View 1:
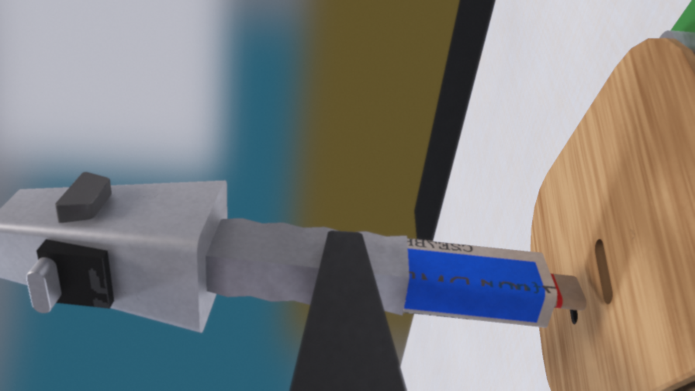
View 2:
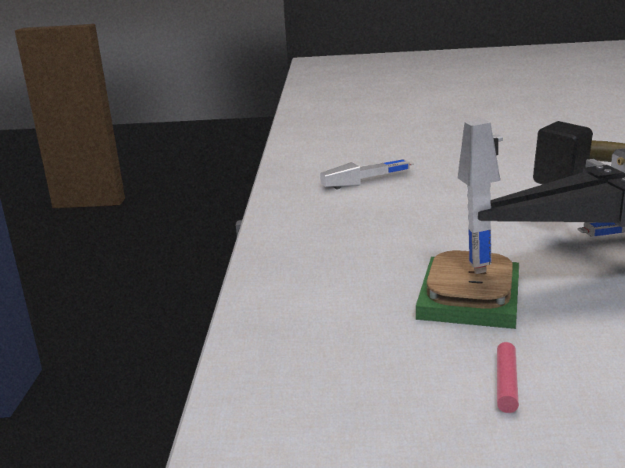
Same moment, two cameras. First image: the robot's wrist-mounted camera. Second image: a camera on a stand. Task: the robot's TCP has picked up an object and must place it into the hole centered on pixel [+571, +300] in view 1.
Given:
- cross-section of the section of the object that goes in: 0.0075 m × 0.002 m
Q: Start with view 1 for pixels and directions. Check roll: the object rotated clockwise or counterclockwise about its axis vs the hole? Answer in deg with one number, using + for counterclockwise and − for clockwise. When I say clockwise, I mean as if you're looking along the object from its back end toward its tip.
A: 28
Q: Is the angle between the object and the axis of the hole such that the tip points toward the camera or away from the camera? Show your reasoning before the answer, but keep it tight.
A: If it were straight, the object would be seen about 67° from end-on
It's seen about 69° from end-on
Its back end leans 69 - 67 = 2° away from the camera, so its tip points toward the camera
Final answer: toward
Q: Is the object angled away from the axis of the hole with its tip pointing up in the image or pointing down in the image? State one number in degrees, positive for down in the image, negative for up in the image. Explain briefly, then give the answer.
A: Tip at (579, 292)
50 mm back along its center line: (267, 259)
If it were straight, that would be at (264, 274)
The difference has a component of 14.6 px up in the image
At about 6.4 px/mm, that's 14.6 / 6.4 = 2.3 mm
Its back end leans asin(2.3 / 50) = 3° that way, so its tip points down in the image
Final answer: 3
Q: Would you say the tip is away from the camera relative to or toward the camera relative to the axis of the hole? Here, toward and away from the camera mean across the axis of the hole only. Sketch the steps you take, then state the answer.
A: View 1: tip at (579, 292), hole at (571, 300)
View 2: tip at (480, 272), hole at (475, 282)
Let g be the gap along the axis, d the offset away from view 1's camera, and s the offset downward in view 1
s ≈ -1.4 mm
In view 1 it looks -1.1 mm out along the axis: 0.92 g + 0.38 d = -1.1
In view 2 it looks 5.9 mm out along the axis: 0.89 g - 0.41 d - 0.2 s = 5.9
Solving: g = 2.4 mm, d = -8.6 mm
Final answer: toward
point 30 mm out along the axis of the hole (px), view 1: (399, 290)
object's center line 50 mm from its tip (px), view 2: (478, 193)
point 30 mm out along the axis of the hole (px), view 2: (477, 234)
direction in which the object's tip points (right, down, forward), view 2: [0.11, 0.92, 0.38]
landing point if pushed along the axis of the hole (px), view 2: (480, 275)
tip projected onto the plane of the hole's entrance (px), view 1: (594, 293)
